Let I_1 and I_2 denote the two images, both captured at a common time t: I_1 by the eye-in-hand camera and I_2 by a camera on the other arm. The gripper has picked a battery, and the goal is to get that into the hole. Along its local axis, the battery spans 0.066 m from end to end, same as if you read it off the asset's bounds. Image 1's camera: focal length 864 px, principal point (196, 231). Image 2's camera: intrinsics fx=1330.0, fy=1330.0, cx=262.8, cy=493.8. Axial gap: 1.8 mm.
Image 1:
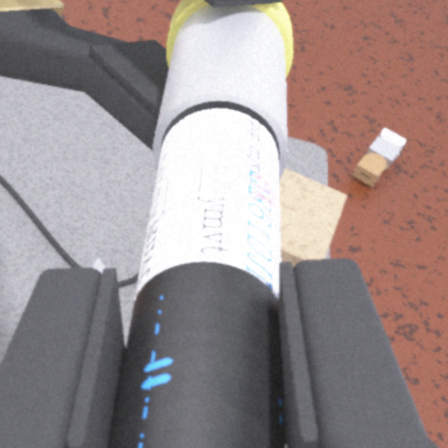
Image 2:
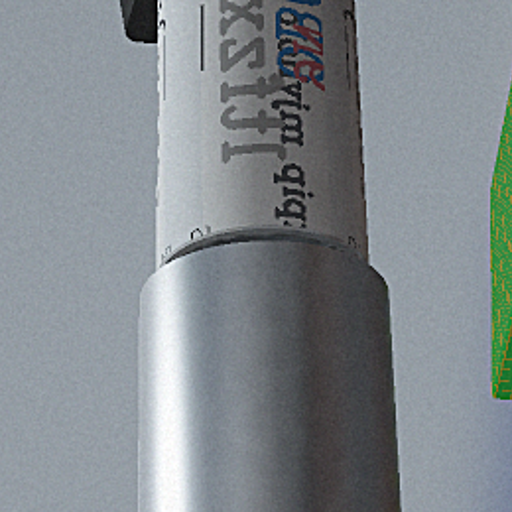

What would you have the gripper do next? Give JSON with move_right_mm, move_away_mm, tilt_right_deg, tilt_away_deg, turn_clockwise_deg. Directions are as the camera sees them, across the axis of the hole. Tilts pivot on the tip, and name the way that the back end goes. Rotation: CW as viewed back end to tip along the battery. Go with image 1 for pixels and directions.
{"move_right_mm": 0.0, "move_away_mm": 0.1, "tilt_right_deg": 0, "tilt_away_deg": 0, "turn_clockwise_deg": 0}
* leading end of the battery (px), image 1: (219, 159)
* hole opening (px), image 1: (219, 154)
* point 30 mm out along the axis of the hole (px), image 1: (208, 275)
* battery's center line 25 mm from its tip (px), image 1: (211, 259)
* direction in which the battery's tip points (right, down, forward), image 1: [0.06, -0.60, 0.80]
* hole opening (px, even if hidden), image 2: (264, 302)
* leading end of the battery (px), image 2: (263, 283)
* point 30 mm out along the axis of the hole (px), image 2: (257, 8)
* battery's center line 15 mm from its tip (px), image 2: (259, 132)
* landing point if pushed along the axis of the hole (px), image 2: (263, 301)
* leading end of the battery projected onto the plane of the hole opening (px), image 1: (219, 153)
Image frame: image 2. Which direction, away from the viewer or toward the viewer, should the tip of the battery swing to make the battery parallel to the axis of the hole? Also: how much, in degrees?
0°
